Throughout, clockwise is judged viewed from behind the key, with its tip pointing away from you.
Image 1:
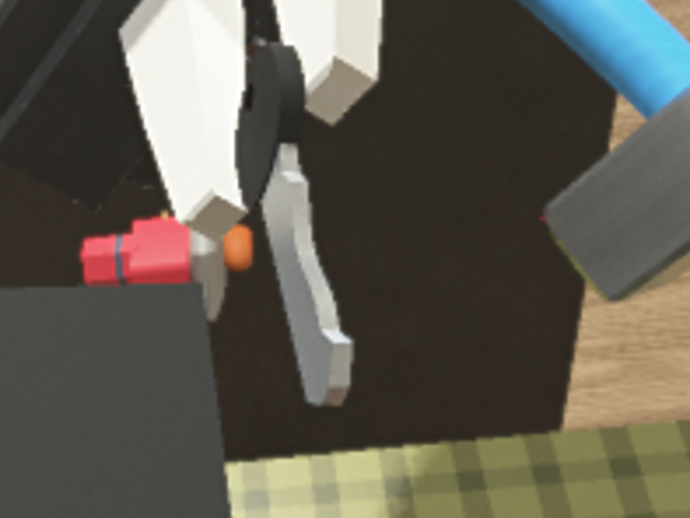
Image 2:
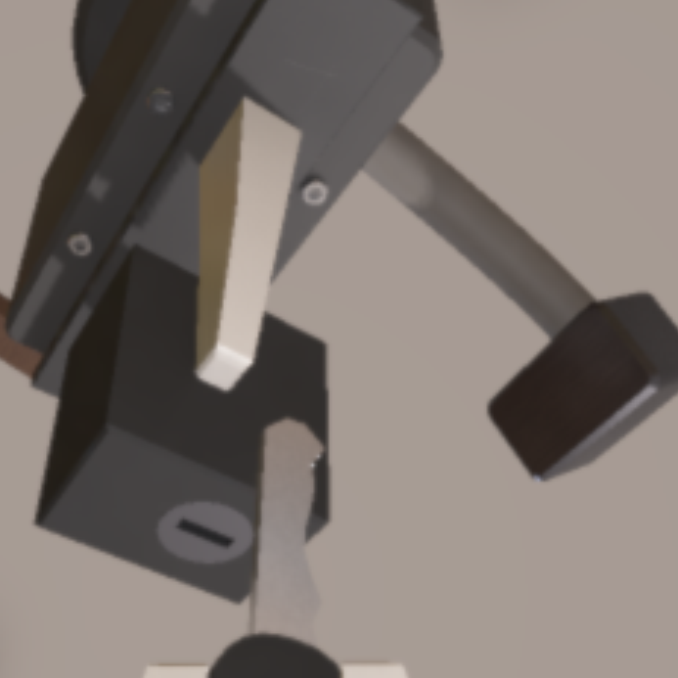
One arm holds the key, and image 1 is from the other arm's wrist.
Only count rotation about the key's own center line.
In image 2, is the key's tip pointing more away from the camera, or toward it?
away

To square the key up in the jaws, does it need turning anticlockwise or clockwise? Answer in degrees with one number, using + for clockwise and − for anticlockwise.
-26

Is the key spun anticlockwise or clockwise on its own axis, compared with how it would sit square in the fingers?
clockwise
